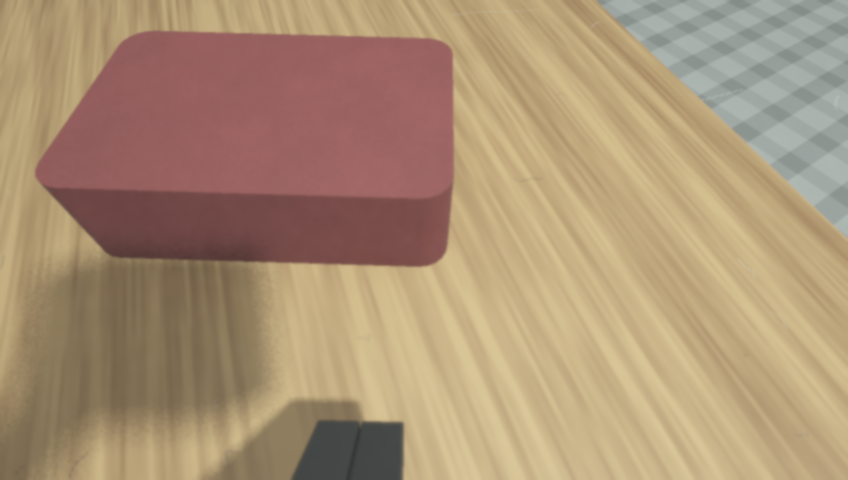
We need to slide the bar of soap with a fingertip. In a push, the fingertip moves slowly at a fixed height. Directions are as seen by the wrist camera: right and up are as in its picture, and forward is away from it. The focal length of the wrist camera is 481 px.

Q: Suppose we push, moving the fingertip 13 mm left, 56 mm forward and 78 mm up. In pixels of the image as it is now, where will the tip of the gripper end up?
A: (339, 105)

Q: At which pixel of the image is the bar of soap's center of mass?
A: (280, 142)

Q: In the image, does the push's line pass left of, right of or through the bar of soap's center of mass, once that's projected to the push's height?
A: Right of it

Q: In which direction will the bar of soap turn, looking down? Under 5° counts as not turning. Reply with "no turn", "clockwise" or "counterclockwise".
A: counterclockwise

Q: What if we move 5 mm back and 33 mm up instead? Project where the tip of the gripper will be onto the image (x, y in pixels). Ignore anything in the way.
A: (356, 279)

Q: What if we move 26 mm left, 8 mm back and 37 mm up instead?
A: (182, 258)
